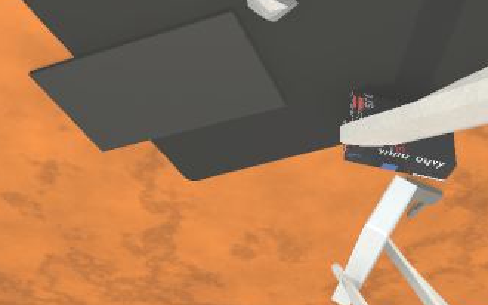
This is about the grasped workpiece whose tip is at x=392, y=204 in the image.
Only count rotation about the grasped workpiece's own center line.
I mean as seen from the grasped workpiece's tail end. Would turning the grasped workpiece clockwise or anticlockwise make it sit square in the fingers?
Anticlockwise

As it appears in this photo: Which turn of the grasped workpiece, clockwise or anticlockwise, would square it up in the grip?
Clockwise

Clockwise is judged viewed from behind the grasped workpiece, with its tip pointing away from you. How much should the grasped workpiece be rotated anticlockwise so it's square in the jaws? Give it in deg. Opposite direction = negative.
26
